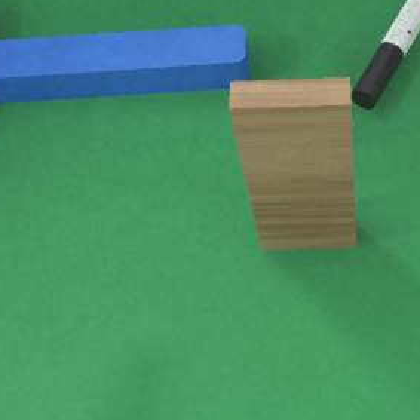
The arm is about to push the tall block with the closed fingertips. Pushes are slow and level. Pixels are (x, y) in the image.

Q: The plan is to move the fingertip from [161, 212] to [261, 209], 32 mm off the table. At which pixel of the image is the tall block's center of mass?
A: [300, 173]

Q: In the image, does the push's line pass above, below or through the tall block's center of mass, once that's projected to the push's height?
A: Through it

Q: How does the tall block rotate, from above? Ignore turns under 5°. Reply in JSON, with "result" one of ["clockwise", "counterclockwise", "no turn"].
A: {"result": "no turn"}
